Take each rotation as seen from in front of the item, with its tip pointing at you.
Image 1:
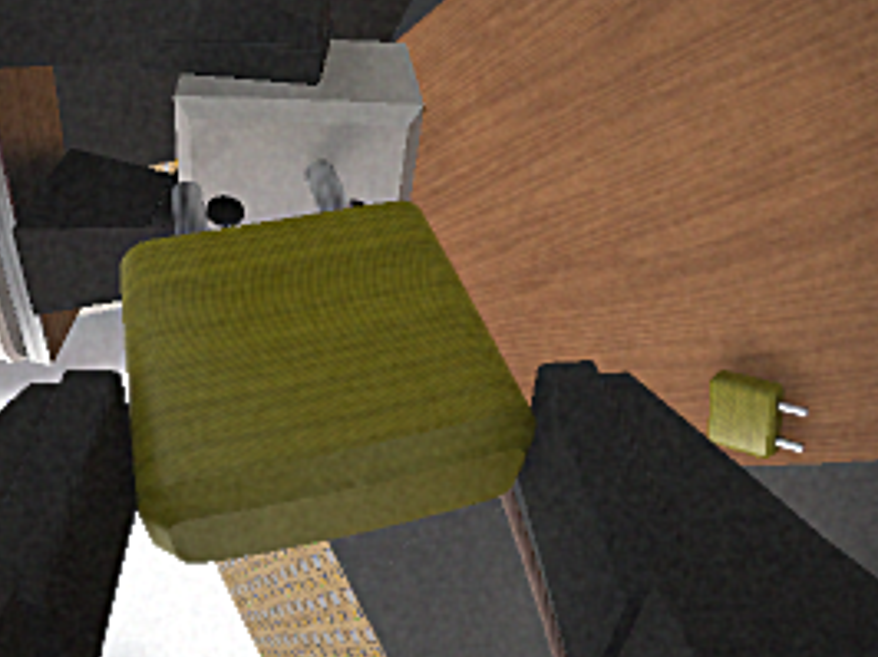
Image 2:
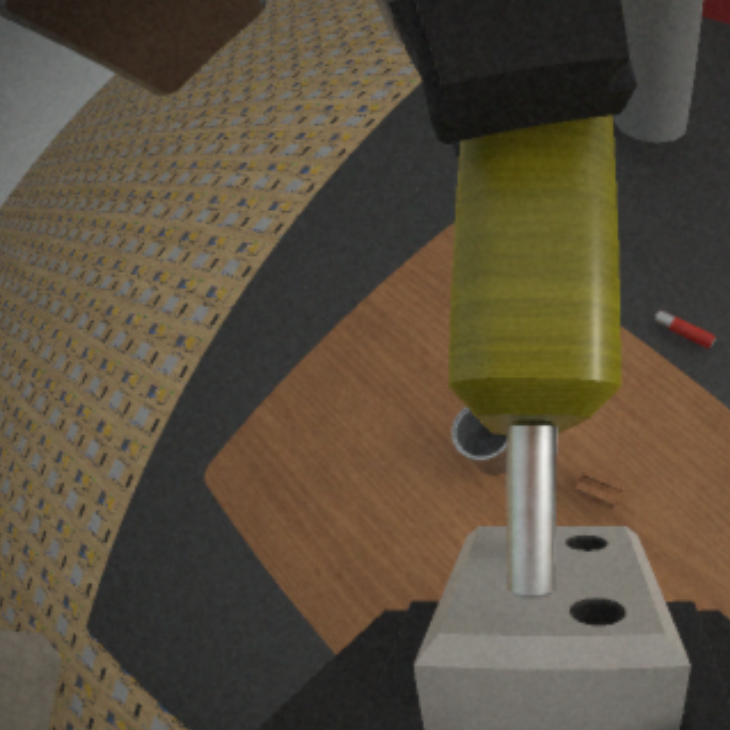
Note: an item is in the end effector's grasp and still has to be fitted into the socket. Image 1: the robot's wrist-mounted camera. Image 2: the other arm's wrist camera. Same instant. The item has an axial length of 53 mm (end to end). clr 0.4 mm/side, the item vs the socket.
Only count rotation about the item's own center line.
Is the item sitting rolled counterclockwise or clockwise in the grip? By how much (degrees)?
0°
